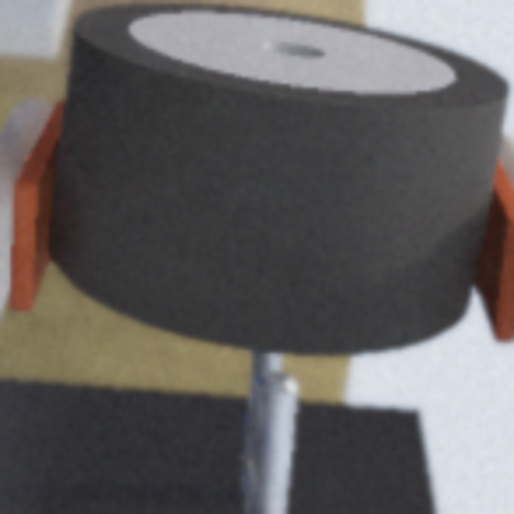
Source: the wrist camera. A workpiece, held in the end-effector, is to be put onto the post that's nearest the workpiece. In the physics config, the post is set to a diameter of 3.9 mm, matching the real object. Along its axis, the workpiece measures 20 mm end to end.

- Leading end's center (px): [259, 272]
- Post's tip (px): [276, 376]
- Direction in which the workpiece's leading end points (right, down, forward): [-0.15, 0.97, 0.21]
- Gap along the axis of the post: 1.27 cm
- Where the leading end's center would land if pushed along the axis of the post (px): [248, 403]
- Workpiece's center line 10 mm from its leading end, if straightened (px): [268, 164]

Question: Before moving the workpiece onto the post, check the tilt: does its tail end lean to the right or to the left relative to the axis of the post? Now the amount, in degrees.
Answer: 4 degrees right

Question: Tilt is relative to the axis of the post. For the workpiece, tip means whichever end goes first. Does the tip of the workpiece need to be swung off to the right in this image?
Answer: Yes.

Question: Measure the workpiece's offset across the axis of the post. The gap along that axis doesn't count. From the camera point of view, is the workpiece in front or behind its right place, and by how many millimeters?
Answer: In front, 5.5 mm

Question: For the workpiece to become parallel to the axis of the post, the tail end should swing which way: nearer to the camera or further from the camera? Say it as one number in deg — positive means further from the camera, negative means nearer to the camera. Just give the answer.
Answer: -4

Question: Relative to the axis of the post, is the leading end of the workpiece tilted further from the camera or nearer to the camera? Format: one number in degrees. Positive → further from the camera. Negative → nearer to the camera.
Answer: -4

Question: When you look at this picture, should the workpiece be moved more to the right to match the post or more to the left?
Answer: right

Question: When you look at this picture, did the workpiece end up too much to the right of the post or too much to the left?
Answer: left
